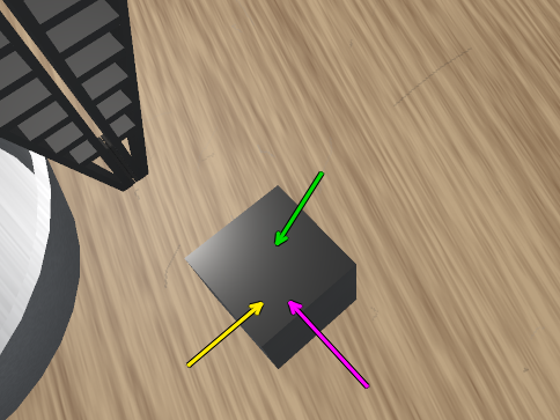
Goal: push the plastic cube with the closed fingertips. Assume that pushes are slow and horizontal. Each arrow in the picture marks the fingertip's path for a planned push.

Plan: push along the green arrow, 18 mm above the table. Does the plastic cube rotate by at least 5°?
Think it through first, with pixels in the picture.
The push goes from [321, 173] to [277, 243].
In the picture, it goes mostly down.
The center of mass is at [278, 280].
The push's line passes left of the center of mass.
Pushing down, left of the center of mass, turns it counterclockwise.
Answer: Yes.
